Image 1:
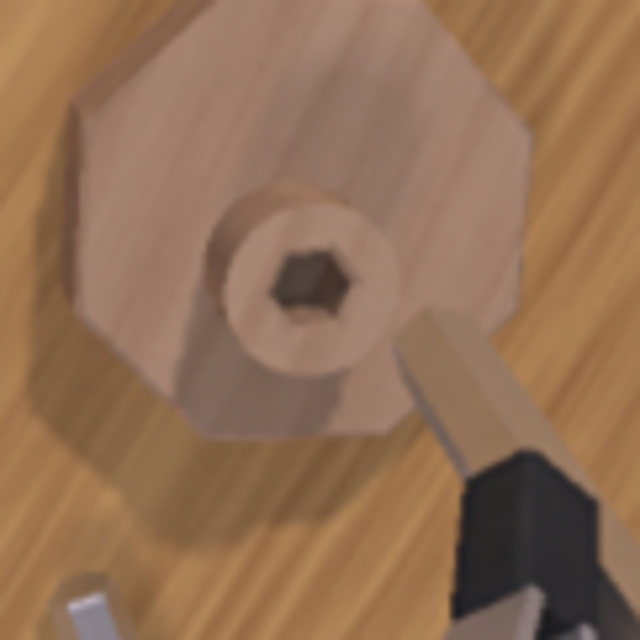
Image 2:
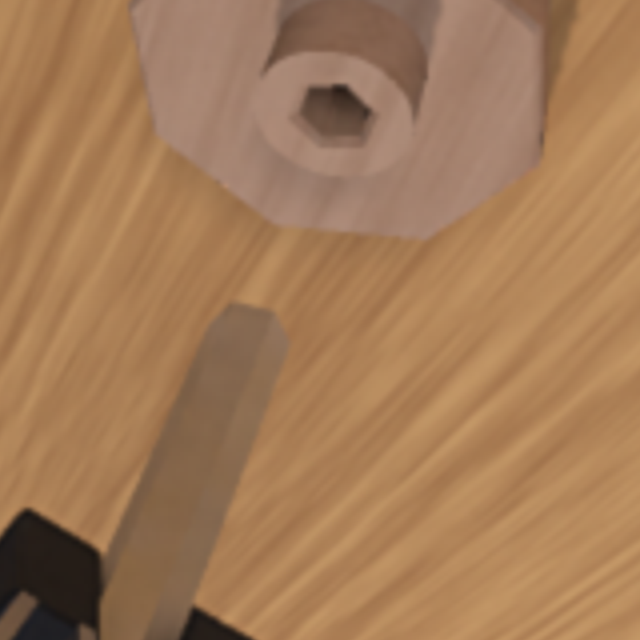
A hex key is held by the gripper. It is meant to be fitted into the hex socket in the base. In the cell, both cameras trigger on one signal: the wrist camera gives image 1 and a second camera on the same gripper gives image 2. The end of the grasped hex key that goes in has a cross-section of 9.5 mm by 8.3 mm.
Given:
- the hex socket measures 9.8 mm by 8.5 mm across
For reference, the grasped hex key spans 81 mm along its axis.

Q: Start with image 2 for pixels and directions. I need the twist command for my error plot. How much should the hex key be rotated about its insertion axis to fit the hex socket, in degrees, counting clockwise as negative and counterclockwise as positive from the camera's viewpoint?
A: 18.2°
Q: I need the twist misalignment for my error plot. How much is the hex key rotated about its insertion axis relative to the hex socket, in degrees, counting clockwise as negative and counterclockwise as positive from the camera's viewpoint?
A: -18.2°
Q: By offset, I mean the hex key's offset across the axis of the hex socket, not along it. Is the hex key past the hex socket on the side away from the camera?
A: Yes
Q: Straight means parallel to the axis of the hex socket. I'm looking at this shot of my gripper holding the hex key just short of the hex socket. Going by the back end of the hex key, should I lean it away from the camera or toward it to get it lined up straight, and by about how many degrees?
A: Away from the camera, 9.5°
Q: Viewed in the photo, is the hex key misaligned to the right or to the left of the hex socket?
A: Left
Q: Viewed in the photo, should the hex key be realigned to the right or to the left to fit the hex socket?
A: Right
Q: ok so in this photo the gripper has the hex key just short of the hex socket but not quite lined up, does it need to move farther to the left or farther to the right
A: farther to the right
